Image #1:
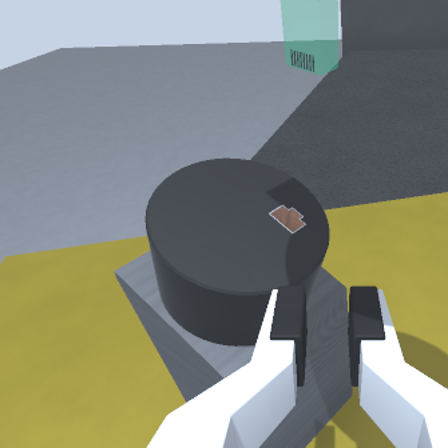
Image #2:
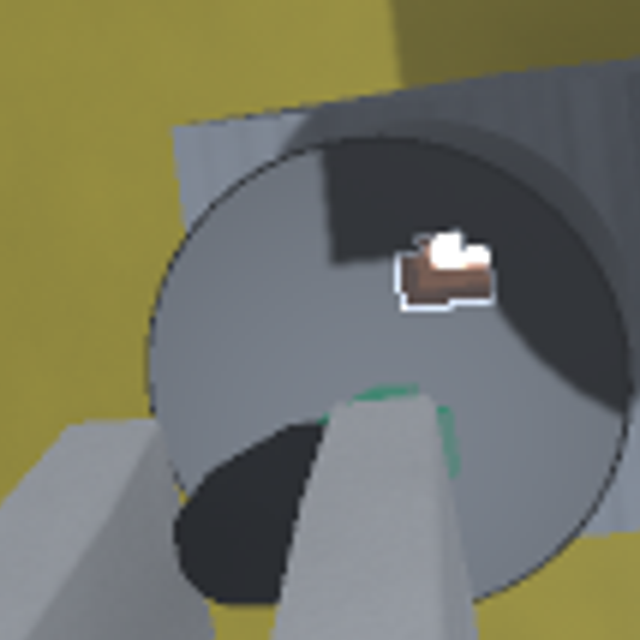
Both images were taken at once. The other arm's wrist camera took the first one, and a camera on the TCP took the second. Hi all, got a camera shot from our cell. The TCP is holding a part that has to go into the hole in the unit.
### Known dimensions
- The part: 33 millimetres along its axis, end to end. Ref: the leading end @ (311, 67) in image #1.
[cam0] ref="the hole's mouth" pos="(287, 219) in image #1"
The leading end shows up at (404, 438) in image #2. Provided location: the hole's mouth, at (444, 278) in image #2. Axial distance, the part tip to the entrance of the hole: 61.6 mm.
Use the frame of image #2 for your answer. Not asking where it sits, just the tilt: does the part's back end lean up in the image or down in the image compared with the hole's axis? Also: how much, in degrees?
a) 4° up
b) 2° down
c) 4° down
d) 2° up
c

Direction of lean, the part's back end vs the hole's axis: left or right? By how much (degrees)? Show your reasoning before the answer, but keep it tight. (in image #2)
Leading end at (404, 438)
30 mm back along its center line: (253, 539)
If it were straight, that would be at (351, 525)
The difference has a component of 102.5 px left
At about 11.75 px/mm, that's 102.5 / 11.75 = 8.7 mm
Its back end leans asin(8.7 / 30) = 17° that way, so its leading end points right
So: left, 17°

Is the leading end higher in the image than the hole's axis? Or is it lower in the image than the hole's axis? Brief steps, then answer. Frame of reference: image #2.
Leading end at (404, 438), hole at (444, 278)
Gap along the axis ≈ 61.6 mm
Pushed straight in, it lands at (471, 327)
Its miss has a component of 49.4 px down in the image
Scale that way ≈ 7.31 px/mm
Offset = 49.4 / 7.31 = 6.8 mm
So: lower

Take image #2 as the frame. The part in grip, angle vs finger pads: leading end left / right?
right
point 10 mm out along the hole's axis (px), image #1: (291, 199)
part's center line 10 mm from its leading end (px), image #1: (309, 19)
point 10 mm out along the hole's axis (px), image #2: (435, 289)
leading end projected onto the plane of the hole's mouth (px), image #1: (279, 231)

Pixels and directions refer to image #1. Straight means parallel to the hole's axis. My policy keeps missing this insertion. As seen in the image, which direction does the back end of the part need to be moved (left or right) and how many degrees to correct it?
Right, 15 degrees
